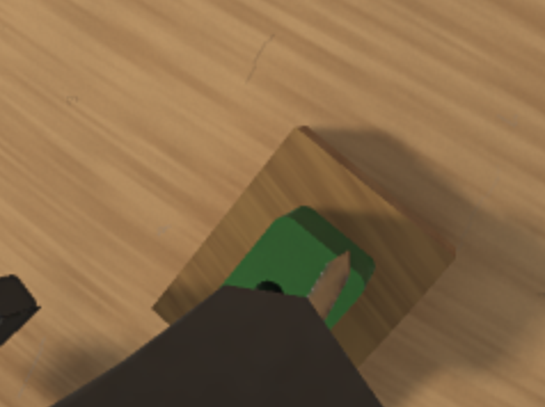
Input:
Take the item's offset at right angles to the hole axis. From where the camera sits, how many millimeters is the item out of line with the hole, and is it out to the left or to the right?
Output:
15 mm, to the right
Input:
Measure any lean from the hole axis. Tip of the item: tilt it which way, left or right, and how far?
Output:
9° to the left
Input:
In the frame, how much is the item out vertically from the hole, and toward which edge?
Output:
9 mm, toward the top edge
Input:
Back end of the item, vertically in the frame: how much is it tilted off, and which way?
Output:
21°, down
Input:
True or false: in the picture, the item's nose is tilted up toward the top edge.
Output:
True
